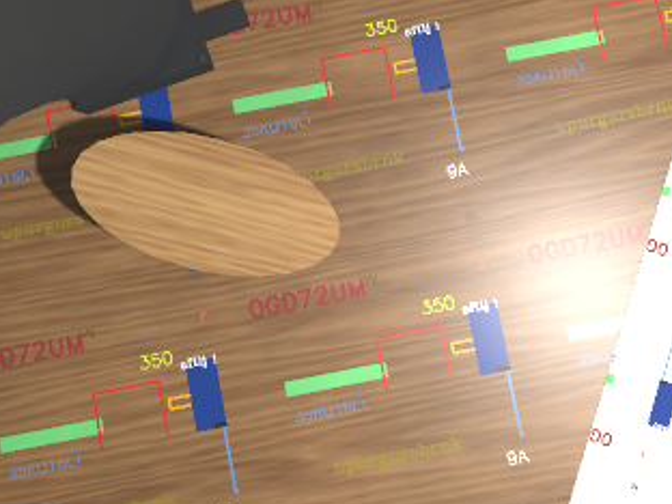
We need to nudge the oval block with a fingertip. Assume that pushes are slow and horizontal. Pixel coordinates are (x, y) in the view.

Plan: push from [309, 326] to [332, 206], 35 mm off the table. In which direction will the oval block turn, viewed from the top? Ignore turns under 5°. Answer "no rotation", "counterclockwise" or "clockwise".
counterclockwise
